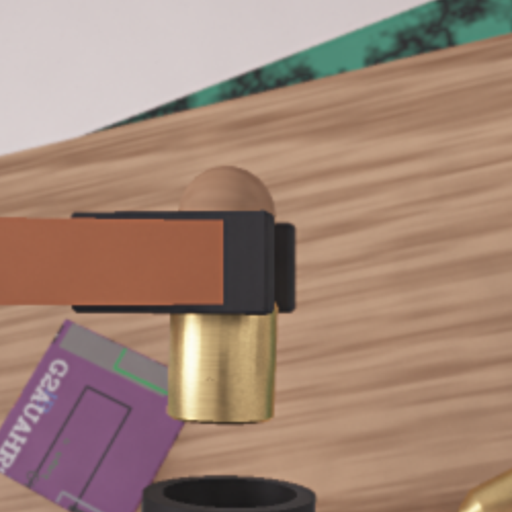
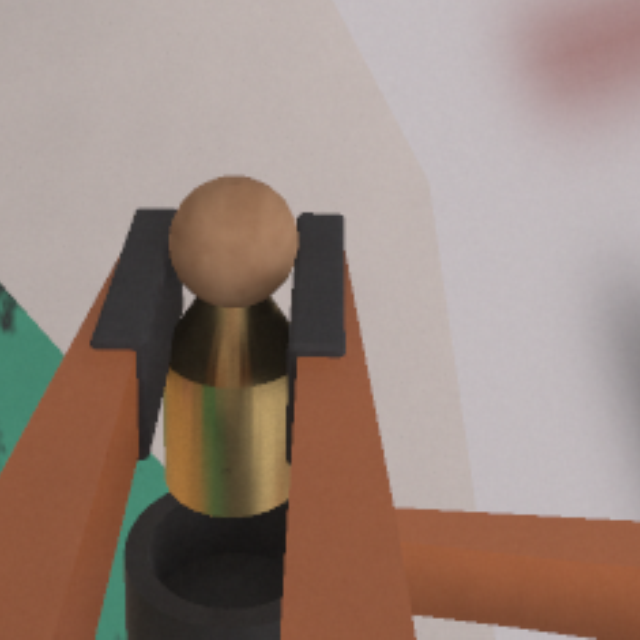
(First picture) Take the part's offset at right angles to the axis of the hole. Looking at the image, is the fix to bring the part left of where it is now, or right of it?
The fix is to bring it right.
